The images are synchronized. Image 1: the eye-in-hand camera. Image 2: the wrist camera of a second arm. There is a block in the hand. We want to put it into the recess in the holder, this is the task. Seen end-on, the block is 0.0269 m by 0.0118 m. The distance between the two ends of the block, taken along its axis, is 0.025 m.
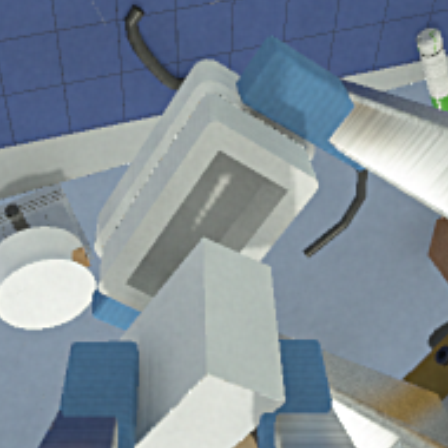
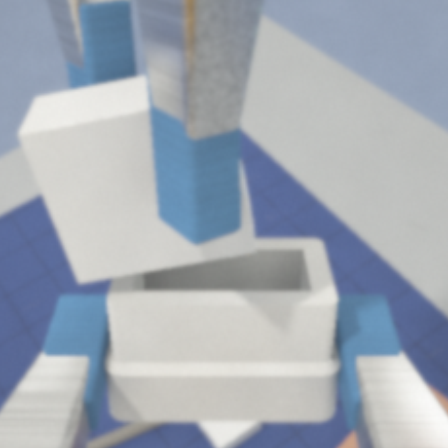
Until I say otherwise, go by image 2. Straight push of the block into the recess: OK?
Not yet. Tilt the block's back end 10.9° right and 4.8° away from the camera, pivoting on its leading end. Move the block 8.5 mm right and 2.2 mm away from the camera. Then push it straight in.

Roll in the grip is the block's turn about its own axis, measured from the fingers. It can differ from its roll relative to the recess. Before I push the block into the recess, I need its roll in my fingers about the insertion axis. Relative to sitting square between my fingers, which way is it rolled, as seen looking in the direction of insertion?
Clockwise

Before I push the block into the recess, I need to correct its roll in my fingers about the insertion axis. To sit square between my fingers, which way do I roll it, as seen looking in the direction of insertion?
Counterclockwise
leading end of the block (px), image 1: [190, 304]
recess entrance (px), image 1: [204, 238]
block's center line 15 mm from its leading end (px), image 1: [191, 381]
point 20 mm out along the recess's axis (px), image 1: [210, 313]
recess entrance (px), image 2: [222, 269]
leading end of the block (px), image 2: [168, 245]
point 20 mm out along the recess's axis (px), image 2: [222, 154]
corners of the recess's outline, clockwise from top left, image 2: [141, 249], [303, 249], [312, 290], [132, 290]
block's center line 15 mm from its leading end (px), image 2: [143, 160]
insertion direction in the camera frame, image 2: [0.00, 0.85, 0.52]
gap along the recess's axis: 5.9 mm
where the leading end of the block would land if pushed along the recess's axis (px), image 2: [169, 277]
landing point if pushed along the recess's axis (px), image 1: [189, 283]
